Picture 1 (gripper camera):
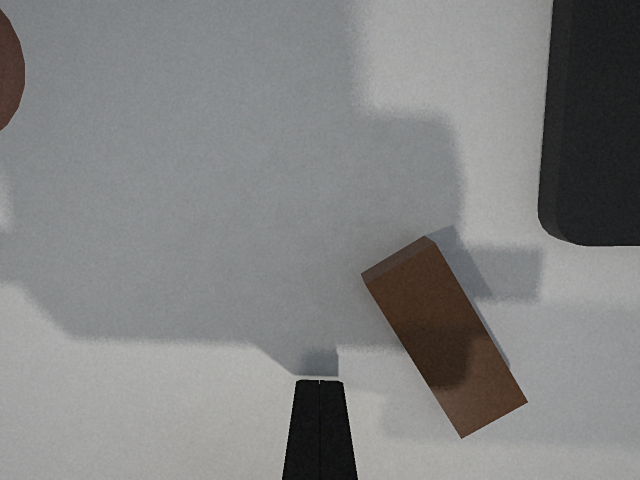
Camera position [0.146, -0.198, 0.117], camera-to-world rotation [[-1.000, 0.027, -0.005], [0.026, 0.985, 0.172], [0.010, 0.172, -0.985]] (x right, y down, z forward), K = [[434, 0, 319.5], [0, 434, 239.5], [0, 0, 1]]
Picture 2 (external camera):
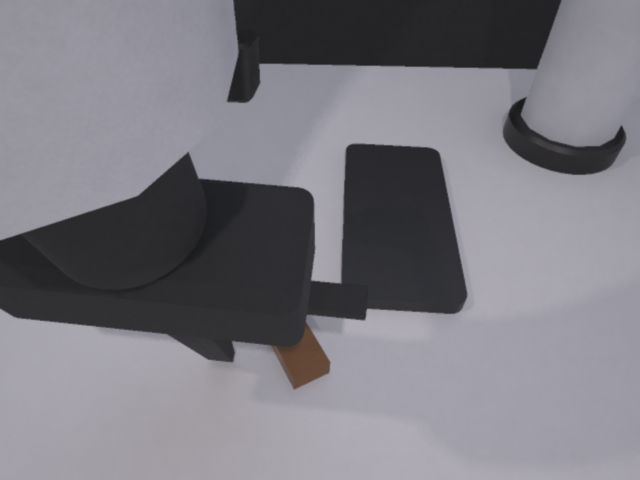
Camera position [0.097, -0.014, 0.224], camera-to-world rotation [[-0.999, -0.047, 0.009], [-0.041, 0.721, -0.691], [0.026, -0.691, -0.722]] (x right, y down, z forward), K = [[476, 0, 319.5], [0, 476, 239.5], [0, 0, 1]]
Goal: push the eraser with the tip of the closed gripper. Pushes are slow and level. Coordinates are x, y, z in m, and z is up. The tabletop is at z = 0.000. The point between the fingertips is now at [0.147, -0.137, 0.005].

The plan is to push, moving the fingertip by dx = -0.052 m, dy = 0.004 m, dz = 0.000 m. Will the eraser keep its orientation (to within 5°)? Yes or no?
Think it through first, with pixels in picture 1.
The push goes from [319, 385] to [505, 393].
In picture 1, it goes mostly right.
The center of mass is at [442, 336].
The push's line passes below the center of mass.
Pushing right, below the center of mass, turns it counterclockwise.
Answer: No
